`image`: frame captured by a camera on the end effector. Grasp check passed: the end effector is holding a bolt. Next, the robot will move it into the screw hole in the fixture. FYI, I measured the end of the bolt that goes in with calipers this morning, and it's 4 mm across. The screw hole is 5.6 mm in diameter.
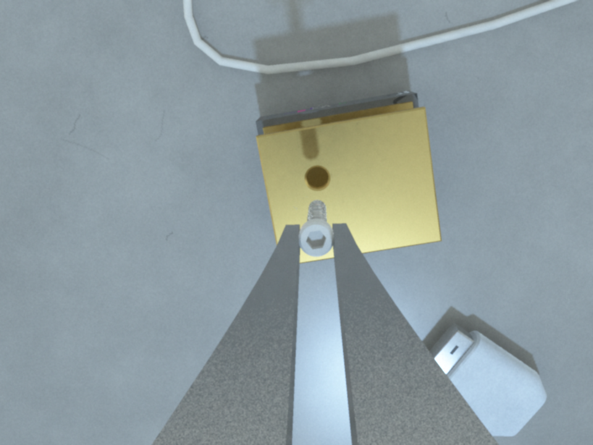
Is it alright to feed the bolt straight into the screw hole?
No. Swing the bolt's back end 4° down in the image, pivoting on its tip. Shift the bolt 4 mm up in the image. Then push it straight in.
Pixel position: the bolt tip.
[317, 208]
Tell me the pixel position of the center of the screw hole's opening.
[317, 178]
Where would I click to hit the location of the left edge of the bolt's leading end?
[308, 208]
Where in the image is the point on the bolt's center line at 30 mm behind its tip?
[316, 236]
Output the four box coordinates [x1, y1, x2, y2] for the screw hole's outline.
[306, 167, 328, 189]
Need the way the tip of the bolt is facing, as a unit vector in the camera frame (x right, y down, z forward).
[0.04, -0.19, 0.98]
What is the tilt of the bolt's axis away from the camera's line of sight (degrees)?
9°
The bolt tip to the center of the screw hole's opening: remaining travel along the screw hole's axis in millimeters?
Can't tell exactly when looking along the axis: probably 8 to 24 mm. A side view would settle it.
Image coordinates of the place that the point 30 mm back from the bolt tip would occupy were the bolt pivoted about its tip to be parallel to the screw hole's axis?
[317, 246]
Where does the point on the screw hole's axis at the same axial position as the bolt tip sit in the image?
[317, 191]
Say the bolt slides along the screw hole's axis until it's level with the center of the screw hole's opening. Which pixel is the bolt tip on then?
[317, 193]
